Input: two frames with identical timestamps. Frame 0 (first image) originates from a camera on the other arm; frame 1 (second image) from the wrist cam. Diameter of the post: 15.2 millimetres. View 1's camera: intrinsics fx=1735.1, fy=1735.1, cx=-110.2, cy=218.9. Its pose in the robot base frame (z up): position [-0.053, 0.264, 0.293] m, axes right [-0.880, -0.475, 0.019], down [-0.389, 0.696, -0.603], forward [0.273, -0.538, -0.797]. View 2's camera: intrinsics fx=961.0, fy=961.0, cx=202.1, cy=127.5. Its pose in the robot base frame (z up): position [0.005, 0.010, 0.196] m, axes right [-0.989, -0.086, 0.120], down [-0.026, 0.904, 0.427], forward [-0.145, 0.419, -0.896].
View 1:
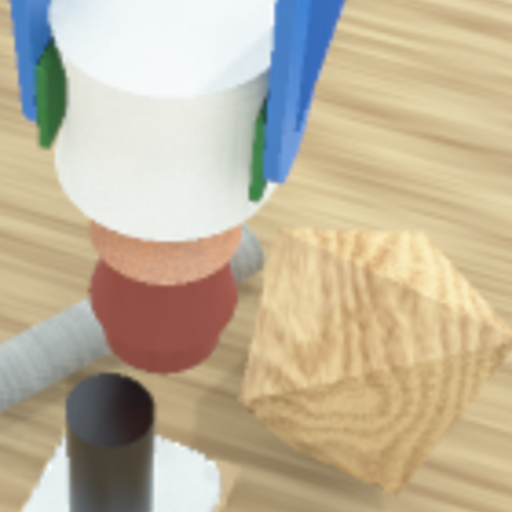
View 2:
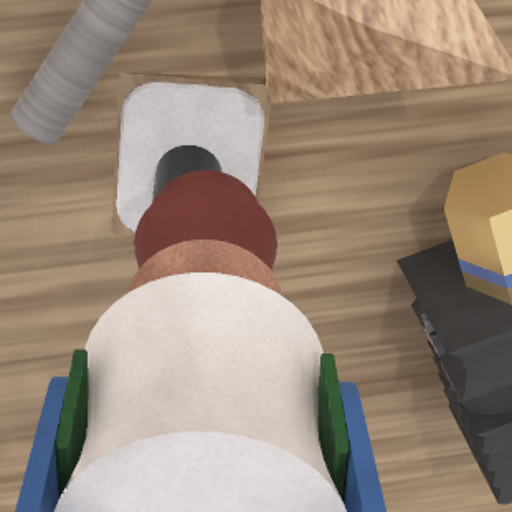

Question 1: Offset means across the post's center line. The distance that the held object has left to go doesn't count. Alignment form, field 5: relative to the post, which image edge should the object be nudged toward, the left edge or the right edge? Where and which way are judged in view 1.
Left edge

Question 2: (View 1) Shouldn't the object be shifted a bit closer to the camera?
Yes

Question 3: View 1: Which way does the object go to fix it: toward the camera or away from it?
Toward the camera, 12 mm.
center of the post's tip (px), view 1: (110, 409)
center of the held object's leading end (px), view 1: (161, 327)
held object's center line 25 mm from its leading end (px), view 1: (164, 232)
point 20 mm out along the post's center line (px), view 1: (109, 338)
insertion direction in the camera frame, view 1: [0.10, 0.65, 0.75]
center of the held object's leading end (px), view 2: (206, 218)
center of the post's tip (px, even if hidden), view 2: (184, 265)
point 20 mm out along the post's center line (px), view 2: (180, 328)
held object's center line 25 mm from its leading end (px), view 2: (204, 299)
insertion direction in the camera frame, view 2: [0.01, -0.42, 0.91]
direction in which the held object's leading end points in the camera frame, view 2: [0.01, -0.42, 0.91]
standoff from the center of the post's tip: 7 mm
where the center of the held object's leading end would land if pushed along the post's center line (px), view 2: (206, 199)
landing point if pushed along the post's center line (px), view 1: (160, 351)

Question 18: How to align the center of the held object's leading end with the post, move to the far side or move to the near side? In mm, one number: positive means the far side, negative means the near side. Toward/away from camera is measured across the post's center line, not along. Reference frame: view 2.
14
